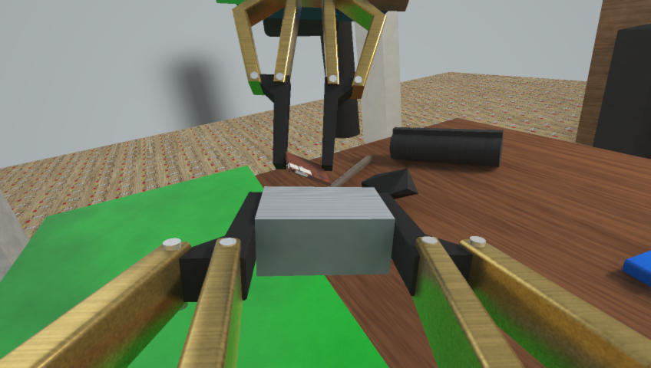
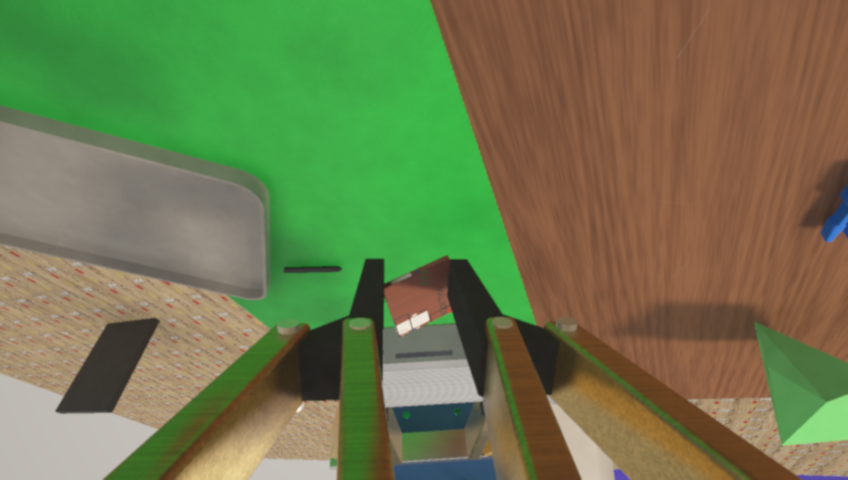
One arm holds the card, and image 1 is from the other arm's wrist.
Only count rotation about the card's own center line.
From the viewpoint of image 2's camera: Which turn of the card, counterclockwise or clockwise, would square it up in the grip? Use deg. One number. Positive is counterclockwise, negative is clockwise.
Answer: -23

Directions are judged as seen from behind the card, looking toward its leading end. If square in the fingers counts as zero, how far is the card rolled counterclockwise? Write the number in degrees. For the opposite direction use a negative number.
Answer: 23
